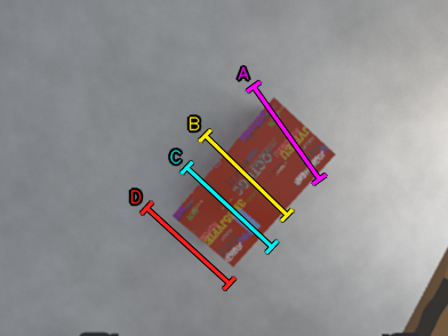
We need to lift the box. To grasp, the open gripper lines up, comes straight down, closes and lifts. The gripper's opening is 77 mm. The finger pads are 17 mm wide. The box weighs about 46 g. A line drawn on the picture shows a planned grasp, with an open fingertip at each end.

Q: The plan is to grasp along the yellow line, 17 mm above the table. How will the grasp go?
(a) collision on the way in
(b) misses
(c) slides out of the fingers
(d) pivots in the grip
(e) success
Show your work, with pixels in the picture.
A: Open fingertips: (205, 135) and (287, 215)
Way in: clear.
The fingers overlap it by 23 mm from their tips.
Width at the pads: 50 mm
Once gripped, the pads press on it head-on.
Weight: about 46 g
Center of mass: (249, 183), 2 mm horizontally from the middle of where it's gripped
The pads can hold that.
Answer: e
